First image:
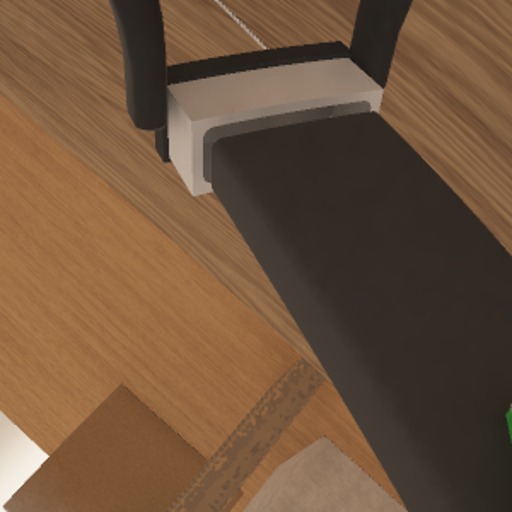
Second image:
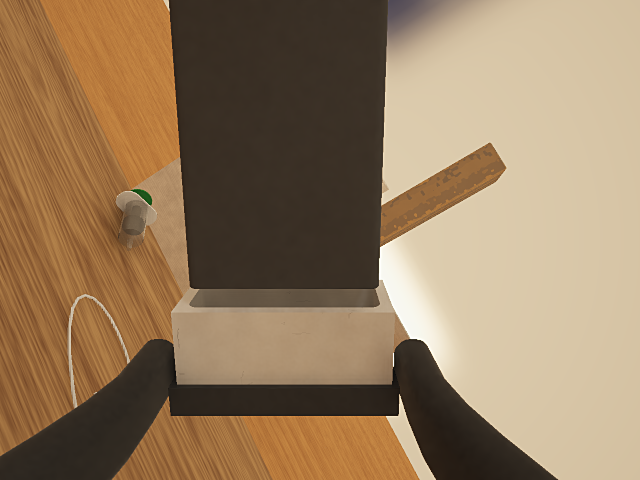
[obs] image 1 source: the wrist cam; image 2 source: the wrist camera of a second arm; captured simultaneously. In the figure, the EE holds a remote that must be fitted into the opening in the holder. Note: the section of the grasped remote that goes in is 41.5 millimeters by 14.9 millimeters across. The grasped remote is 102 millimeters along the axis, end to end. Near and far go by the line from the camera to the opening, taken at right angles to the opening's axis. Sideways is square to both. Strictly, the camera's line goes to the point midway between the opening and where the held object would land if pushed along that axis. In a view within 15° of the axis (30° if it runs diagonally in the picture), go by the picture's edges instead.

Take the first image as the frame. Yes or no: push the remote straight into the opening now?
Yes. It's lined up and straight, so guide it straight in.
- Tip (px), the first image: x=297, y=149
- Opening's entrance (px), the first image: x=289, y=139
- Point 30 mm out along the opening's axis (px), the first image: x=354, y=218
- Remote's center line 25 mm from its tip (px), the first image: x=351, y=216
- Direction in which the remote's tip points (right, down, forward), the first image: [-0.42, -0.79, 0.43]
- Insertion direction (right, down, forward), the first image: [-0.42, -0.79, 0.43]
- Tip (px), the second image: x=286, y=278
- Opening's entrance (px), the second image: x=286, y=294
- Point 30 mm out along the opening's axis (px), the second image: x=283, y=164
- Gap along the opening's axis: 4 mm
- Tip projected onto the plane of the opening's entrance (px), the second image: x=286, y=294
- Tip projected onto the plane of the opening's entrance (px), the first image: x=289, y=139
